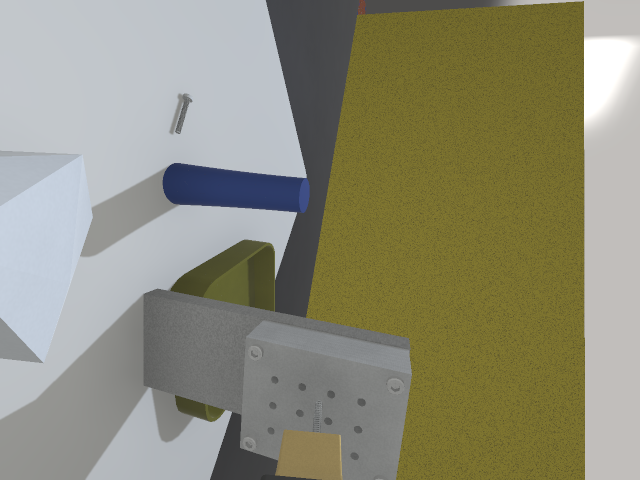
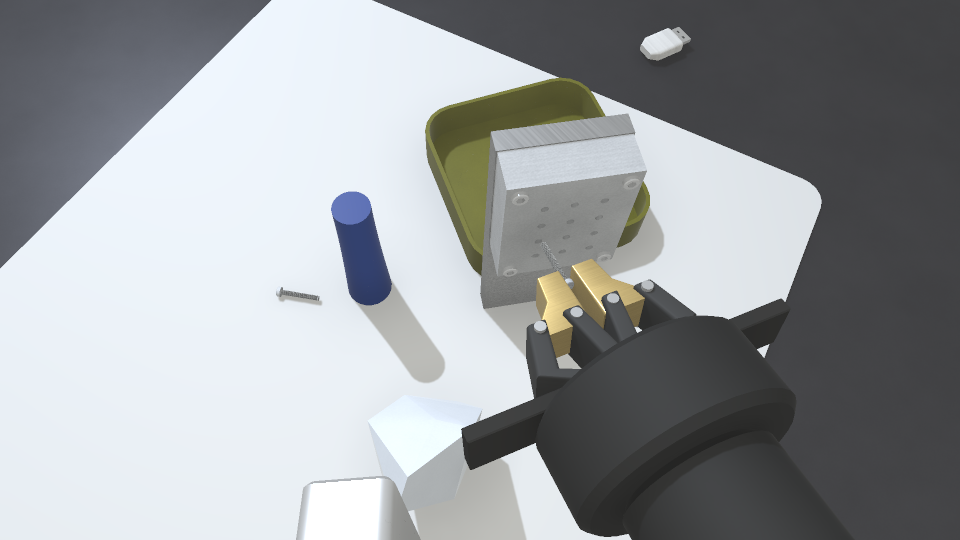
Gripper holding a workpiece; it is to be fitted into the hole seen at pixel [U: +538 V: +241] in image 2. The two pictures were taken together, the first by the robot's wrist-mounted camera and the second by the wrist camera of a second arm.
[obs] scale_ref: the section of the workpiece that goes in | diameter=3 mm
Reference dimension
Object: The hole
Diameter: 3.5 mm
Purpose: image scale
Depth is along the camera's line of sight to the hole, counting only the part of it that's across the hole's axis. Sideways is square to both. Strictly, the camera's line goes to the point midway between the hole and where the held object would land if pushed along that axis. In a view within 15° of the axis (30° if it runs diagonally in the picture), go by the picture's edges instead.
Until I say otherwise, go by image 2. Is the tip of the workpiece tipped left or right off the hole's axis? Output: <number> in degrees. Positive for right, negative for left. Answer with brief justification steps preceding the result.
Tip at (543, 244)
10 mm back along its center line: (553, 261)
If it were straight, that would be at (548, 264)
The difference has a component of 5.0 px right
At about 2.43 px/mm, that's 5.0 / 2.43 = 2.1 mm
Its back end leans asin(2.1 / 10) = 12° that way, so its tip points left
Answer: -12
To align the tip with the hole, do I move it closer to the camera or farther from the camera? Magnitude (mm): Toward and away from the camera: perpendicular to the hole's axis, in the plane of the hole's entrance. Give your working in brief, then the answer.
Image 2: tip at (543, 244), hole at (538, 241)
Image 1: tip at (319, 402), hole at (302, 387)
Let g be the gap along the axis, d the offset away from image 2's camera, and s the offset to the right in image 2
s ≈ 1.8 mm
In image 2 it looks 1.6 mm out along the axis: 0.88 g + 0.48 d = 1.6
In image 1 it looks 8.6 mm across the axis (right is positive): -0.85 d + 0.52 s = 8.6
Solving: g = 6.7 mm, d = -9.0 mm
Answer: farther, 9.0 mm
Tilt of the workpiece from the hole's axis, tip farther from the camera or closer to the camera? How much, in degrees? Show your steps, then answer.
Tip at (543, 244)
10 mm back along its center line: (553, 261)
If it were straight, that would be at (548, 264)
The difference has a component of 1.4 px closer to the camera
At about 1.09 px/mm, that's 1.4 / 1.09 = 1.3 mm
Its back end leans asin(1.3 / 10) = 7° that way, so its tip points farther from the camera
Answer: farther, 7°
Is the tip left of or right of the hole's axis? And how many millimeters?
right, 1.8 mm
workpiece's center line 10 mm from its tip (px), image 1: (316, 426)
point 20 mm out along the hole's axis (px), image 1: (285, 422)
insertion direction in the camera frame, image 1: [0.25, -0.12, 0.96]
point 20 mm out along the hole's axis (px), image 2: (548, 281)
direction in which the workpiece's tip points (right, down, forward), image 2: [-0.35, -0.73, 0.58]
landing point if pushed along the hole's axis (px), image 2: (539, 230)
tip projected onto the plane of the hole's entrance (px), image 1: (323, 391)
